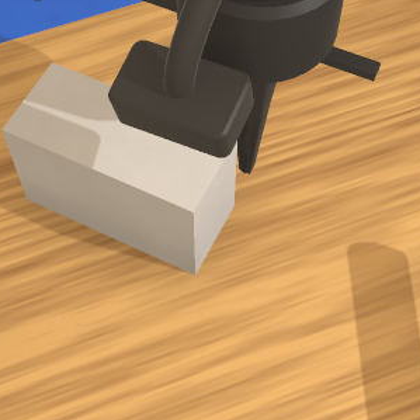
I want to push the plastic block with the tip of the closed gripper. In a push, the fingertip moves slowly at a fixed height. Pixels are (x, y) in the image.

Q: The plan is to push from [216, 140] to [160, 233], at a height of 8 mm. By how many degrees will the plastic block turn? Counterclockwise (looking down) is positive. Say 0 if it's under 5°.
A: -38
